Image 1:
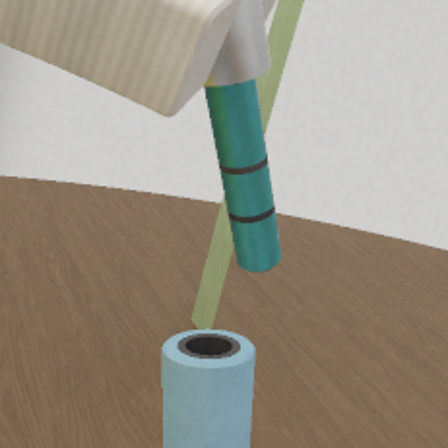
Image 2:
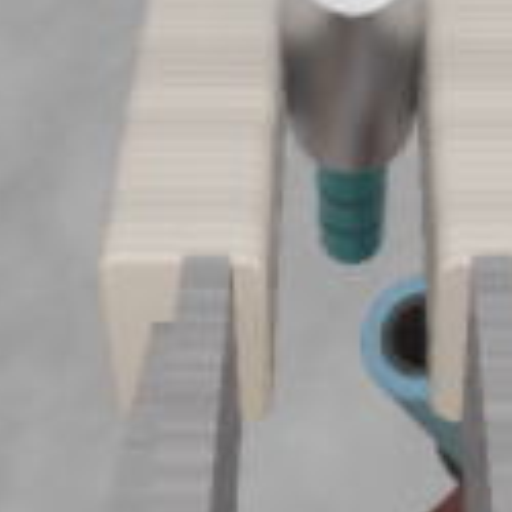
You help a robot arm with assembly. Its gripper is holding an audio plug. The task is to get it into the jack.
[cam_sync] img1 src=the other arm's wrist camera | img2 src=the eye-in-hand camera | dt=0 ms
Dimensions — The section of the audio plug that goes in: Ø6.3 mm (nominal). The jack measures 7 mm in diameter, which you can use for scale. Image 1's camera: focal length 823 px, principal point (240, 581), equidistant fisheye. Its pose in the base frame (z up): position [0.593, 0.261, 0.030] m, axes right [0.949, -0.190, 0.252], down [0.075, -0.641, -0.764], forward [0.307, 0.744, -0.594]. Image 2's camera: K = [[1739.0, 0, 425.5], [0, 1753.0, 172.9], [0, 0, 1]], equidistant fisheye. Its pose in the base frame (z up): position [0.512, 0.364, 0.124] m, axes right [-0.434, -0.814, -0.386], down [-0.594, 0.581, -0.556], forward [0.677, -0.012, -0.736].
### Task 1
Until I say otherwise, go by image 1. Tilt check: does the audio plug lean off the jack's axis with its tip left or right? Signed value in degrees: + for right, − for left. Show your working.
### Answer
Tip at (260, 263)
30 mm back along its center line: (227, 69)
If it were straight, that would be at (272, 54)
The difference has a component of 44.4 px left
At about 8.07 px/mm, that's 44.4 / 8.07 = 5.5 mm
Its back end leans asin(5.5 / 30) = 11° that way, so its tip points right
Final answer: 11
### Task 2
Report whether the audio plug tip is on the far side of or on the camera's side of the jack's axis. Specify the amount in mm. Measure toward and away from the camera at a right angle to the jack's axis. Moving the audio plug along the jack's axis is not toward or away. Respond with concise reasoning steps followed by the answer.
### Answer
Image 1: tip at (260, 263), jack at (208, 345)
Image 2: tip at (351, 236), jack at (423, 334)
Let g be the gap along the axis, d the offset away from image 1's camera, and s the offset to the right in image 1
s ≈ 6.8 mm
In image 1 it looks 12.0 mm out along the axis: 0.91 g + 0.41 d - 0.01 s = 12.0
In image 2 it looks 0.8 mm across the axis (right is positive): -0.96 d + 0.29 s = 0.8
Solving: g = 12.7 mm, d = 1.2 mm
Final answer: Far side, 1.2 mm
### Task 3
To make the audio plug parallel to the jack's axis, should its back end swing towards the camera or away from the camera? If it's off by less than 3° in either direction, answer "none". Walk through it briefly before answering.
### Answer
If it were straight, the audio plug would be seen about 72° from end-on
It's seen about 56° from end-on
Its back end leans 72 - 56 = 16° towards the camera, so its tip points away from the camera
Final answer: Away
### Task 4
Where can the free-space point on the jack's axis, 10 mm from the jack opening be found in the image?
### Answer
(210, 282)
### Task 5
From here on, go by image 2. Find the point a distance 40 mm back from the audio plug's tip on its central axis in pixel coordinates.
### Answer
(352, 60)
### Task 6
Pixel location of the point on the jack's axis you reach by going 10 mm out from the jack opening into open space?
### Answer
(394, 299)
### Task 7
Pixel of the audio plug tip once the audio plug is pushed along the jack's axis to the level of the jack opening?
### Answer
(391, 283)
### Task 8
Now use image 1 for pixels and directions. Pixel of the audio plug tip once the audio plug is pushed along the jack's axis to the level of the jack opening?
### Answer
(255, 344)
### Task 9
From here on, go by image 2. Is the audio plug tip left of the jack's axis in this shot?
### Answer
Yes
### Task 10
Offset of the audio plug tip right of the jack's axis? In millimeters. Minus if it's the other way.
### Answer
-3.5
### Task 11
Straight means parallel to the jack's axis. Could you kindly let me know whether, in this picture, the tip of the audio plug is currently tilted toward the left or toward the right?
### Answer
The tip is tilted toward the left.
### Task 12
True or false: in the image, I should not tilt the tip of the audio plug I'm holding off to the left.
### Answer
True
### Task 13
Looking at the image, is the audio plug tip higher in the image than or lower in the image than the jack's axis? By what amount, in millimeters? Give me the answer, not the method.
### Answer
Higher, 6.0 mm
